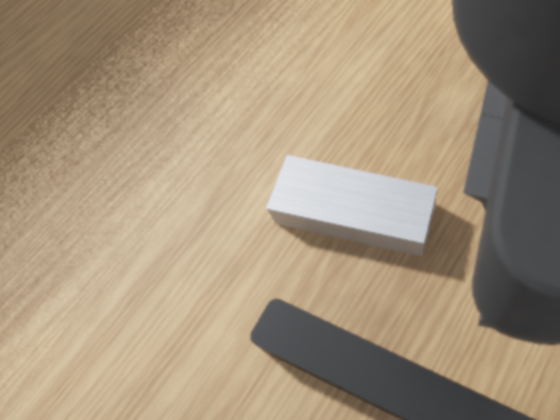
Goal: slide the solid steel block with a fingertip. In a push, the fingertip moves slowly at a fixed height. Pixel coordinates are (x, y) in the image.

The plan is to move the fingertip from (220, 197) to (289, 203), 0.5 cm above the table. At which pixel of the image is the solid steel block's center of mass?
(354, 205)

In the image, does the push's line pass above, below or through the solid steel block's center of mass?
Through it

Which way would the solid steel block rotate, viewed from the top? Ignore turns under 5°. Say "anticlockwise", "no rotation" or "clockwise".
no rotation
